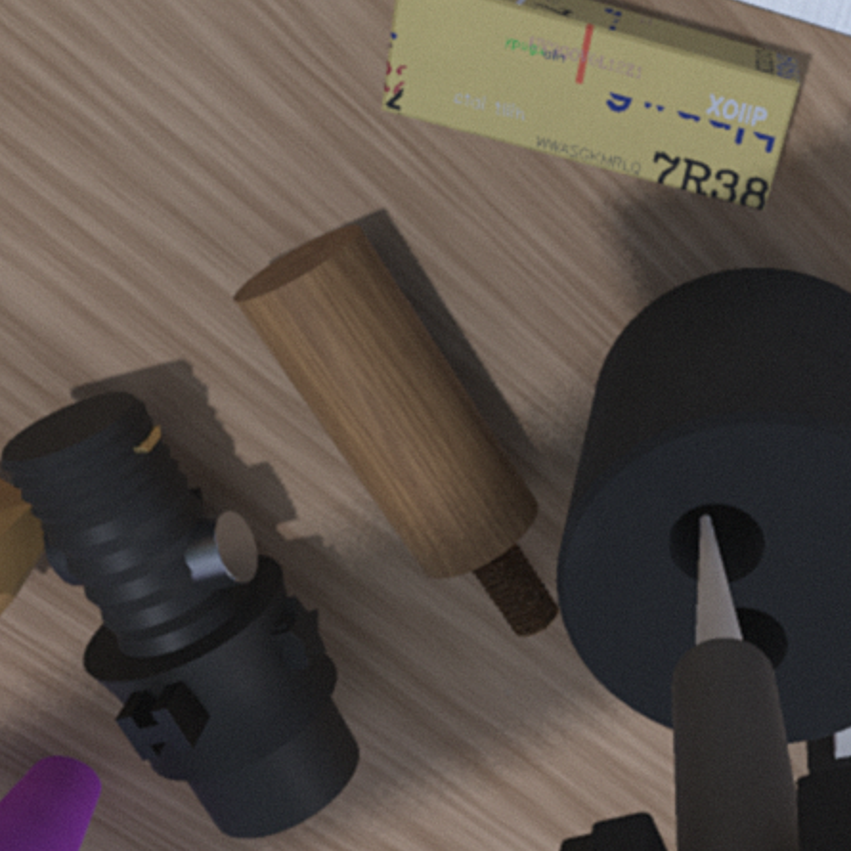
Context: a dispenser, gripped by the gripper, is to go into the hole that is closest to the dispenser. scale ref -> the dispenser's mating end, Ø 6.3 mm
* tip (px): [705, 519]
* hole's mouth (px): [716, 544]
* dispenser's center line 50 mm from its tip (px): [723, 680]
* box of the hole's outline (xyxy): [668, 503, 764, 584]
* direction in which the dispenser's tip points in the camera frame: [-0.08, -0.35, 0.93]
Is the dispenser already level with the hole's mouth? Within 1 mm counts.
yes
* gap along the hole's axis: 0 mm
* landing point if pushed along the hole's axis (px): [705, 518]
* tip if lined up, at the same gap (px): [716, 545]
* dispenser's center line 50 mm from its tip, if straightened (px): [693, 753]
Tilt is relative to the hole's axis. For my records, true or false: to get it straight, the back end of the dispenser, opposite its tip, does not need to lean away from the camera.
False
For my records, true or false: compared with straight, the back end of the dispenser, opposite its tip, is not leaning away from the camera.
True
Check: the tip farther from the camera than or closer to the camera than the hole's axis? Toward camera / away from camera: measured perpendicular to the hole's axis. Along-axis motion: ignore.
closer
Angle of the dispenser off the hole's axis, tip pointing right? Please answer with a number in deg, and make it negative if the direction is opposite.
-3
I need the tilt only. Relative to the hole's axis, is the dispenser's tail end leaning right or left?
right
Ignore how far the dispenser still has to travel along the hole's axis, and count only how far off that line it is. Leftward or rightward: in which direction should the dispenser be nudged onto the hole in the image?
Rightward
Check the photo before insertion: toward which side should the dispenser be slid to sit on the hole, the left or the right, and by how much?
The right, 2 mm
